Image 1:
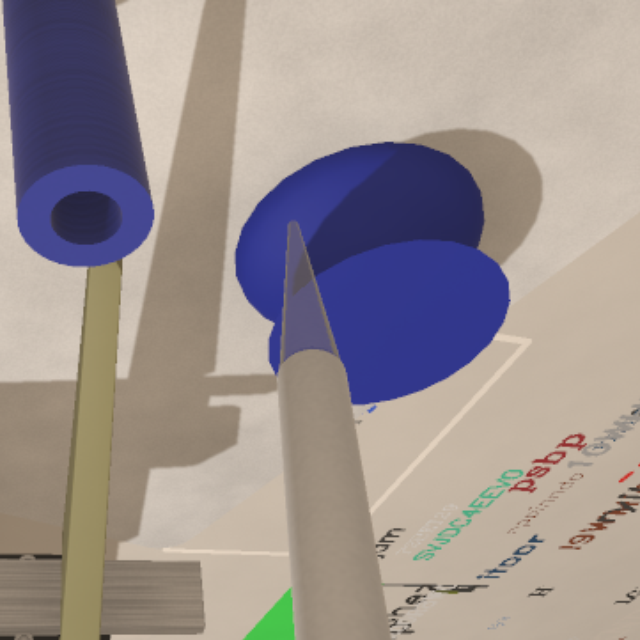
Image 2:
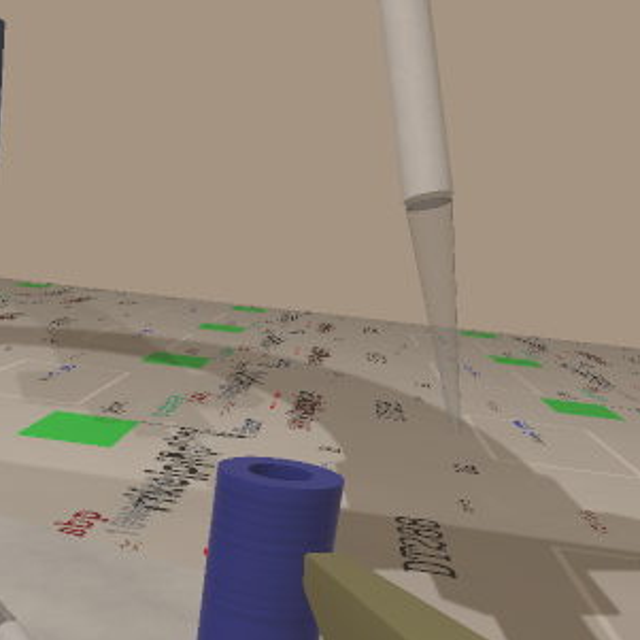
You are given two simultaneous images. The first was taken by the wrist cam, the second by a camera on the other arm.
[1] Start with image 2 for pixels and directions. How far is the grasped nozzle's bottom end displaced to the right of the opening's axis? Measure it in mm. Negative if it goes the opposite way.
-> 28
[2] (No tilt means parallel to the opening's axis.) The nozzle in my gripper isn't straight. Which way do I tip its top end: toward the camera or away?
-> Toward the camera.
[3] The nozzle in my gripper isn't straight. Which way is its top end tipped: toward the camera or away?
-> Away from the camera.
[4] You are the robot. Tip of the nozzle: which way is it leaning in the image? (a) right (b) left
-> a
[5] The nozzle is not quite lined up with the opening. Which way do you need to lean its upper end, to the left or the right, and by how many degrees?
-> To the right, 15.8°
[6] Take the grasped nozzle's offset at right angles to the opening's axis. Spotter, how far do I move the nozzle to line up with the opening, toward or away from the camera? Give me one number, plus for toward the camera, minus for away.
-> +14 mm
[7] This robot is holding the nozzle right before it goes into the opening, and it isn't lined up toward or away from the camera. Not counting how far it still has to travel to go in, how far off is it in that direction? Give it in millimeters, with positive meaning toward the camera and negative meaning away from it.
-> -14 mm
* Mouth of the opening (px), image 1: (86, 218)
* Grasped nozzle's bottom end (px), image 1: (293, 225)
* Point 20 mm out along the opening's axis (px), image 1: (98, 315)
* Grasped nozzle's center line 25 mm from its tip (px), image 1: (303, 310)
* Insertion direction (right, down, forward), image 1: [-0.19, -0.81, 0.55]
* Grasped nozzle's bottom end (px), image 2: (456, 434)
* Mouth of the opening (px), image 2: (280, 471)
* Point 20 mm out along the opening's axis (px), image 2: (297, 351)
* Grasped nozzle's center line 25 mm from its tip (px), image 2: (439, 288)
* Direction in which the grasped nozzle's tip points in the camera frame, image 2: [0.12, 0.99, 0.01]
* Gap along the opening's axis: 8 mm
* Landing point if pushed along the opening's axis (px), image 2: (448, 478)
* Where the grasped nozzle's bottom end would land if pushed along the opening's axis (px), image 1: (283, 190)
